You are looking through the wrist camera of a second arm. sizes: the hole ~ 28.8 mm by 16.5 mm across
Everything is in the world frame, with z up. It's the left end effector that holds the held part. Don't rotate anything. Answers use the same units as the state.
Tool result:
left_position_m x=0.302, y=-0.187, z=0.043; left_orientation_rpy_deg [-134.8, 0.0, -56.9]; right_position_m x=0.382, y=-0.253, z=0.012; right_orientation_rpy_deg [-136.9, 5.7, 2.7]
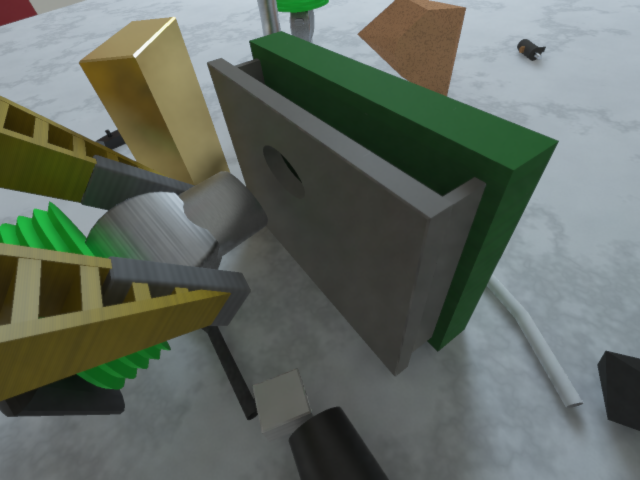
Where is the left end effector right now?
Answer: x=0.302, y=-0.187, z=0.043
